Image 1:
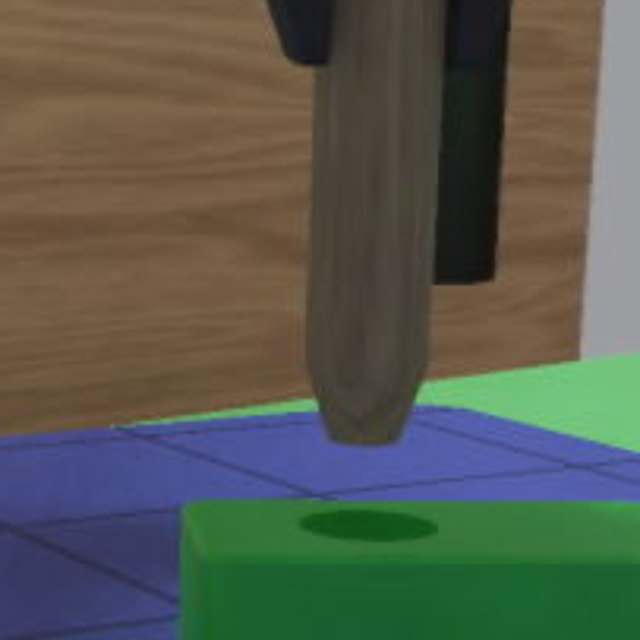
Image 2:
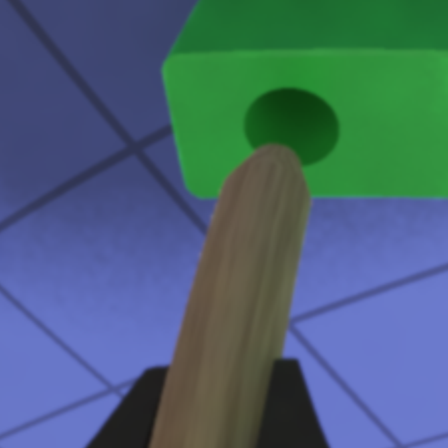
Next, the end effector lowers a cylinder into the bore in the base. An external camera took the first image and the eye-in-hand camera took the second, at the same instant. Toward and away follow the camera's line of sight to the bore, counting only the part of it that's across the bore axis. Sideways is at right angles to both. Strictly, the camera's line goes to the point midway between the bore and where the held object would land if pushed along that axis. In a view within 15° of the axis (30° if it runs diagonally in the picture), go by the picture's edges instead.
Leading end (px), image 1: [363, 439]
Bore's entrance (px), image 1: [368, 525]
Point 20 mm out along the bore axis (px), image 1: [377, 328]
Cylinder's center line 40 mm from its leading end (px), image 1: [380, 26]
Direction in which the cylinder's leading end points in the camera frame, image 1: [-0.03, 0.95, 0.30]
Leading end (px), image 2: [274, 165]
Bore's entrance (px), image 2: [291, 128]
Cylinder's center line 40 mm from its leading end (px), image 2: [220, 394]
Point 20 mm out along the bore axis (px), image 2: [268, 217]
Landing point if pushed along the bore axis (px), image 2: [285, 128]
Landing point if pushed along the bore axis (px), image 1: [359, 525]
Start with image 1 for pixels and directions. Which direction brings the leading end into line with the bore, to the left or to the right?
Right
